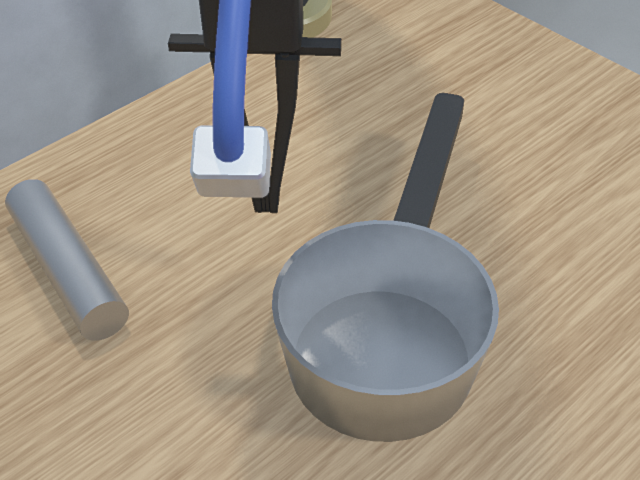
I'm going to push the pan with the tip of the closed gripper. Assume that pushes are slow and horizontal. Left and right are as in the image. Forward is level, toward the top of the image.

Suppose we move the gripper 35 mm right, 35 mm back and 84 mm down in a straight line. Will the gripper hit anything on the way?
Yes
